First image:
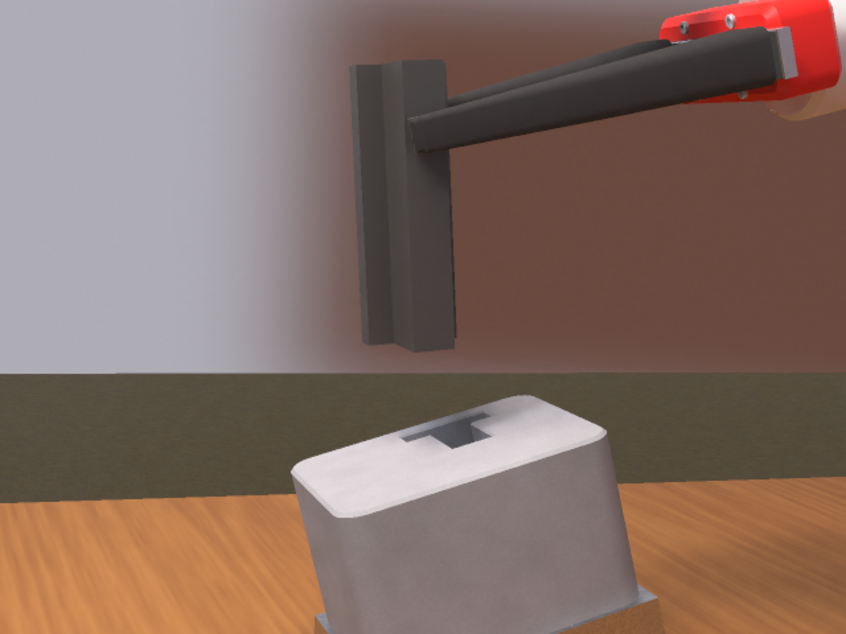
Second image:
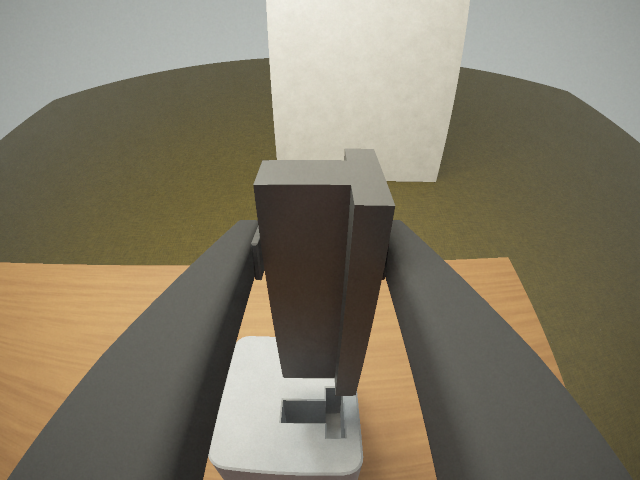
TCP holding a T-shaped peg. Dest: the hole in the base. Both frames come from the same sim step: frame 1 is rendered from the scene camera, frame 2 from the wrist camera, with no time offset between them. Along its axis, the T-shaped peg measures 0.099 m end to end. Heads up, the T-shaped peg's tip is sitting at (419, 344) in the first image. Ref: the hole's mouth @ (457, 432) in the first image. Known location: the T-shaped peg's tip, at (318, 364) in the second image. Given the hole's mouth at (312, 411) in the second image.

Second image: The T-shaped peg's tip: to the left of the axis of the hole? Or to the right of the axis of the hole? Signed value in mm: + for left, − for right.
-3
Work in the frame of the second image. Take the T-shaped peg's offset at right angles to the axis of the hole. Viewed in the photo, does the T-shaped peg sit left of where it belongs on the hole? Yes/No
No
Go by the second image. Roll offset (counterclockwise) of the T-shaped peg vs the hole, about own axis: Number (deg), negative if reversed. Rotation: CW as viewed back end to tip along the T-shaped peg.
0
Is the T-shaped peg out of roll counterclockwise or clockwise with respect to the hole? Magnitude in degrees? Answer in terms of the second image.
0°
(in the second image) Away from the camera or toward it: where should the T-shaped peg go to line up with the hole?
Toward it
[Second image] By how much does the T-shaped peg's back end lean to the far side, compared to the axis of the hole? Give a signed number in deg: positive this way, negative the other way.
-11
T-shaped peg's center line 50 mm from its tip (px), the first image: (413, 203)
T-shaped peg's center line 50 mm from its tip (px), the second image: (319, 296)
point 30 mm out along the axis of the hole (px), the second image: (311, 378)
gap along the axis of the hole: 34 mm
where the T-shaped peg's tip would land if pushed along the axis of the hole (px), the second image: (318, 402)
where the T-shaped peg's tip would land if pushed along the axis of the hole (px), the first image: (440, 434)
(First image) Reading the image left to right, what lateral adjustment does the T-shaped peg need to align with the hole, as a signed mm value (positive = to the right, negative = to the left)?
+6 mm
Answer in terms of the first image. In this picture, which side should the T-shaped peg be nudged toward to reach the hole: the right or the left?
It should be nudged toward the right.
